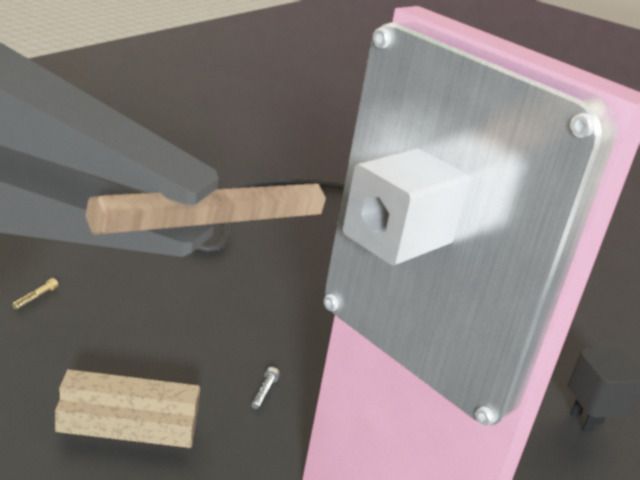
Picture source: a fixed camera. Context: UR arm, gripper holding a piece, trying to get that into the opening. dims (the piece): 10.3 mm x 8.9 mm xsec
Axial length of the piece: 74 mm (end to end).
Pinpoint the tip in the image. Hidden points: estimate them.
x=315, y=199
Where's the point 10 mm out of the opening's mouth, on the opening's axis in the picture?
x=351, y=222
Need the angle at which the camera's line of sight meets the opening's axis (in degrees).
46
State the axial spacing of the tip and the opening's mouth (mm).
8.8
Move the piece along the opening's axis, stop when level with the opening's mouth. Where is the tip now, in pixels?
x=335, y=193
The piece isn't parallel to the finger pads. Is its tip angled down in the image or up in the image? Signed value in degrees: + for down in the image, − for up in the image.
9
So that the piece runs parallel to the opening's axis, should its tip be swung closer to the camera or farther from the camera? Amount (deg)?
5° closer
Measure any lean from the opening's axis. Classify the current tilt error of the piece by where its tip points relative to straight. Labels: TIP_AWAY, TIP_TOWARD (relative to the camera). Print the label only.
TIP_AWAY
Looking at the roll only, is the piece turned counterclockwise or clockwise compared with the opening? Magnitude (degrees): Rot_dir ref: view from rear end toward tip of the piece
0°
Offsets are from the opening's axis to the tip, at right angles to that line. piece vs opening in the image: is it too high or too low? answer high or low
high
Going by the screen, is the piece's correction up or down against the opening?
The correction is down on the screen.
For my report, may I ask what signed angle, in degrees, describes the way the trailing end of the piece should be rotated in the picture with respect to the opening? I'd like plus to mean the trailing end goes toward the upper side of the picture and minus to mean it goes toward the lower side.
-8°
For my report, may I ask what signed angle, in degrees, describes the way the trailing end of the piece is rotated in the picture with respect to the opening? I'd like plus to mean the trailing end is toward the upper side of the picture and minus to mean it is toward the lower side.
+8°
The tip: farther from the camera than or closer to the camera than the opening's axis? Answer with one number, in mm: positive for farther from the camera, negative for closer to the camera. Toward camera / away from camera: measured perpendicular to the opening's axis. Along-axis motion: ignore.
13.9
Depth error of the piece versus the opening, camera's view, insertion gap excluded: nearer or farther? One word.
farther
